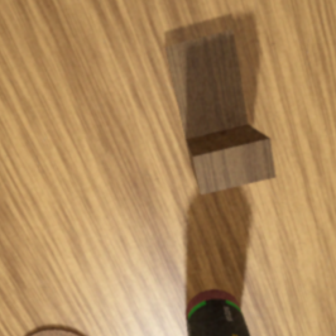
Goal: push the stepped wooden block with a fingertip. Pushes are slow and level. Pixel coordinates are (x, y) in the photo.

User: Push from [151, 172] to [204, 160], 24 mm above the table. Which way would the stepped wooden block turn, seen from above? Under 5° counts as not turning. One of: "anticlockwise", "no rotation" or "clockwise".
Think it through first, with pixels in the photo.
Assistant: In the photo, it goes mostly right.
The center of mass is at [220, 135].
The push's line passes below the center of mass.
Pushing right, below the center of mass, turns it counterclockwise.
Answer: anticlockwise
